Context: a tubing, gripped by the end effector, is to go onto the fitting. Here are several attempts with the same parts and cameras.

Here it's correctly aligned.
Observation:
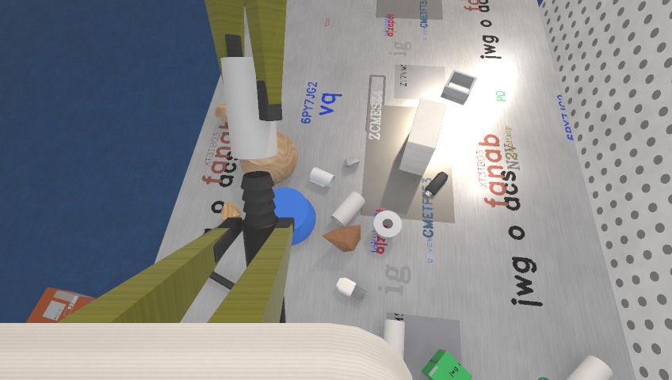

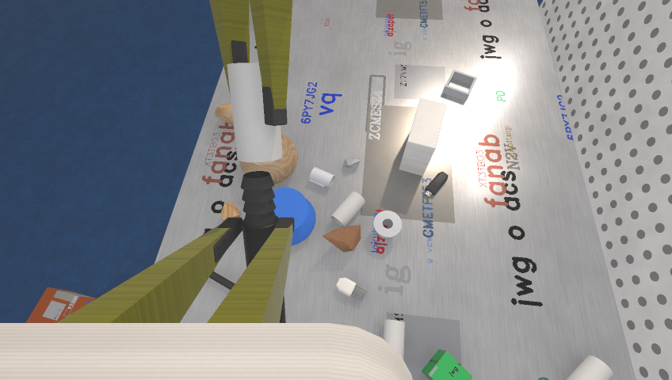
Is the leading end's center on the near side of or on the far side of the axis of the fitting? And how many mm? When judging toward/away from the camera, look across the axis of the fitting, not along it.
Far side, 2.0 mm

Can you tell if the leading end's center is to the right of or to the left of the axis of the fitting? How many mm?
Right, 2.5 mm

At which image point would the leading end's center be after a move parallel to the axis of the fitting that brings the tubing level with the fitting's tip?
(261, 173)

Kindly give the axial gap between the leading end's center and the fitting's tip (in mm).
7.9 mm

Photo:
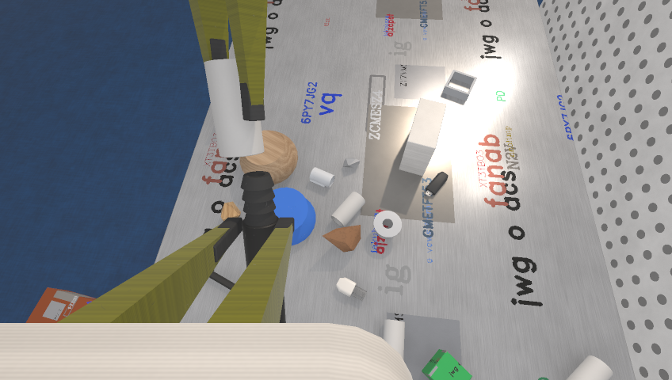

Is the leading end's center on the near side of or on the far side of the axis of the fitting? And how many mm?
Far side, 8.2 mm

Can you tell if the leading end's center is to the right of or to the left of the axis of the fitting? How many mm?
Left, 6.2 mm

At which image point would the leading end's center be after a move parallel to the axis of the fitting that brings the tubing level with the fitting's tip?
(244, 171)

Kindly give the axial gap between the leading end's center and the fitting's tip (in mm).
9.5 mm

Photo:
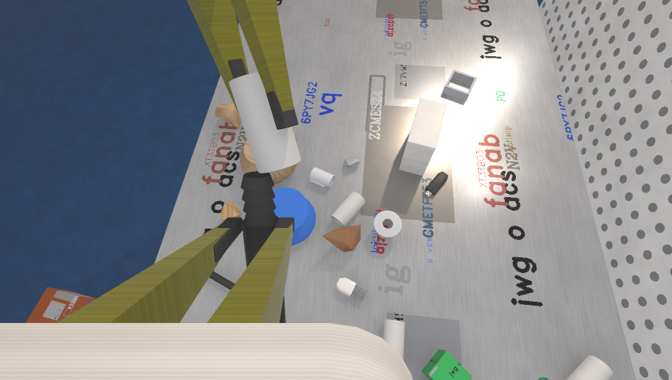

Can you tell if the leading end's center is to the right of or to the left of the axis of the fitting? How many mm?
Right, 12.0 mm

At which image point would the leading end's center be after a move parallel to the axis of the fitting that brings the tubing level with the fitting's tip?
(280, 174)

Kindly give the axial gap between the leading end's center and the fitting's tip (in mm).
4.0 mm

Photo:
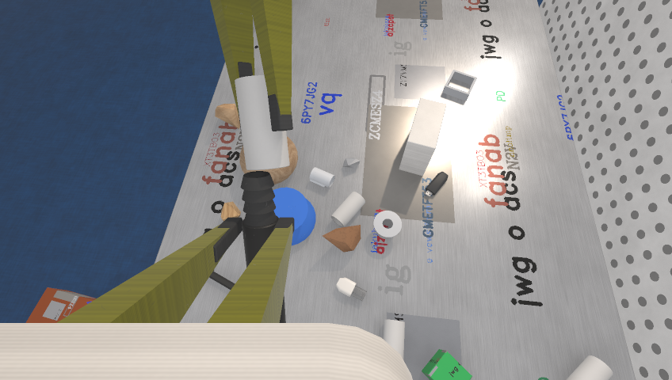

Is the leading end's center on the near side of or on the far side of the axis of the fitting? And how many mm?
Far side, 4.4 mm

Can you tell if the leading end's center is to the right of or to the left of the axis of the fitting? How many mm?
Right, 6.2 mm

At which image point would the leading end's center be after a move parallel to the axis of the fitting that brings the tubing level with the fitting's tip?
(268, 171)

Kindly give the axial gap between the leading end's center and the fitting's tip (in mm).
2.1 mm
